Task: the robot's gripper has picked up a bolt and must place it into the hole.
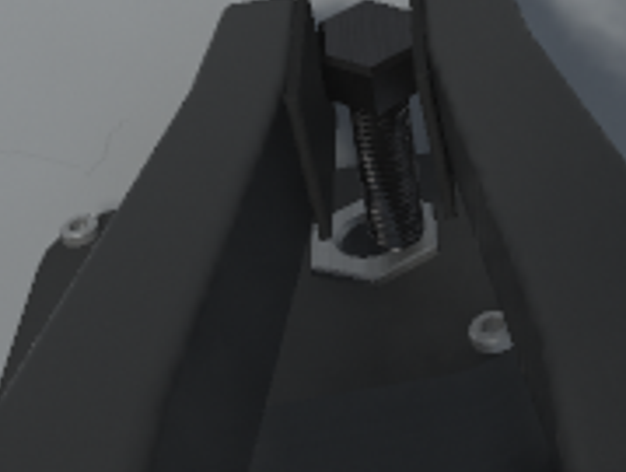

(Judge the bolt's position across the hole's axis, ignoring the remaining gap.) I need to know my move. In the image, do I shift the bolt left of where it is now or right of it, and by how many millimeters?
Left of it, 3.4 mm
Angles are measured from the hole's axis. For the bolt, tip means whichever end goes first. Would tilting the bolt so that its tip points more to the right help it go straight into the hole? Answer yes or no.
yes
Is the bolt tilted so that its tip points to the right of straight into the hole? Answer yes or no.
no
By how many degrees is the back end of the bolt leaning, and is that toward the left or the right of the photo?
3°, toward the right.
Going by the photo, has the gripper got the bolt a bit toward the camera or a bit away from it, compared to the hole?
A bit toward the camera, 2.1 mm.
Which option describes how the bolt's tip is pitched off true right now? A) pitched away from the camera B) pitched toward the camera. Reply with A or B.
A
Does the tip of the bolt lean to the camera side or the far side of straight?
It leans to the far side, by 15°.
